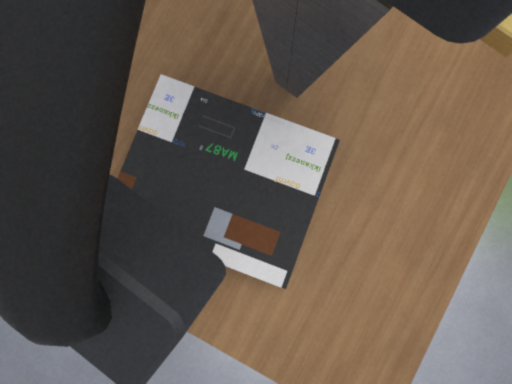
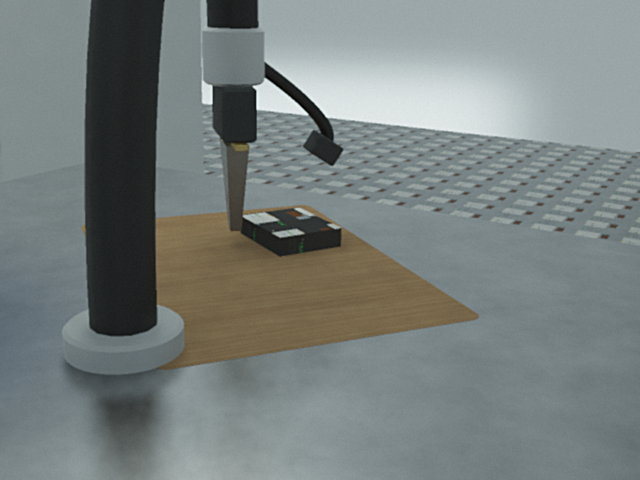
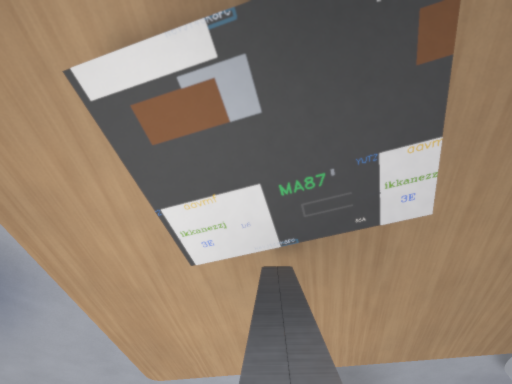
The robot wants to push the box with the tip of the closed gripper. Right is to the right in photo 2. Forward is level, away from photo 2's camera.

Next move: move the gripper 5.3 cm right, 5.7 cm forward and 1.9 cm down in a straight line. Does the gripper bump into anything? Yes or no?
Yes
